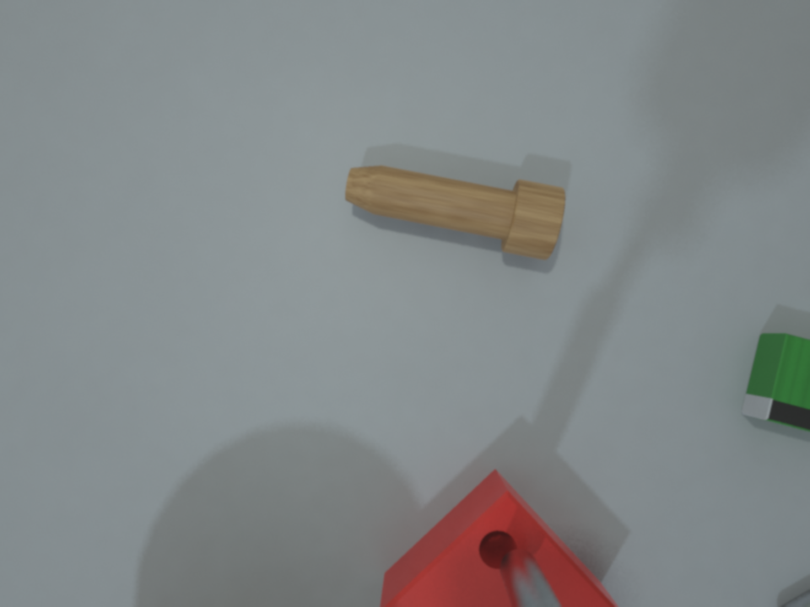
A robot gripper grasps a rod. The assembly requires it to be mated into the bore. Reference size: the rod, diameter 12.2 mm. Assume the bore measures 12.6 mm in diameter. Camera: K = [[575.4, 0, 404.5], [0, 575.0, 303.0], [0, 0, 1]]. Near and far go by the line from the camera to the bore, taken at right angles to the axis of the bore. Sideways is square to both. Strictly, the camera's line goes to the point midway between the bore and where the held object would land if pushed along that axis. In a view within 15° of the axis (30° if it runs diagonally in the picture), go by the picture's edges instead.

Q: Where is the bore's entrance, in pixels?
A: (498, 549)

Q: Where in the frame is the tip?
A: (519, 569)

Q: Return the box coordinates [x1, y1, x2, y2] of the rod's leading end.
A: [500, 549, 538, 589]

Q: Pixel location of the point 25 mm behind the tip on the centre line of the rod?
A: (534, 602)

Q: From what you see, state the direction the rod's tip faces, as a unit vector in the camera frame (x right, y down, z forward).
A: [0.04, 0.10, 0.99]

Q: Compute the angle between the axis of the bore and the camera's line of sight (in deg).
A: 21°

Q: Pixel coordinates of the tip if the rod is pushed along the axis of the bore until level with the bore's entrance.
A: (514, 557)

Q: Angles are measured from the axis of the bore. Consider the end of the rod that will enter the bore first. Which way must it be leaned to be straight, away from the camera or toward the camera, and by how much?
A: Toward the camera, 3°

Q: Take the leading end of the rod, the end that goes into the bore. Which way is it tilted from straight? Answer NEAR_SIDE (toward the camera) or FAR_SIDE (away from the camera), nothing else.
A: FAR_SIDE

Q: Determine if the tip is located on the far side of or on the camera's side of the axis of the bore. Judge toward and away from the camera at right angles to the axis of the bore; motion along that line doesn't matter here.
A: far side

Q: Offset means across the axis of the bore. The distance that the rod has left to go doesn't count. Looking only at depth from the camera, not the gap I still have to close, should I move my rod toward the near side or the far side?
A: Toward the near side.

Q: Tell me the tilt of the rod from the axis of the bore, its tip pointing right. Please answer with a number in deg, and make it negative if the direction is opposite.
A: 0

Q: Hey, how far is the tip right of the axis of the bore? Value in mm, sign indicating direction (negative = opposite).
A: 4

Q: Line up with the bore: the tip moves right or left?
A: left
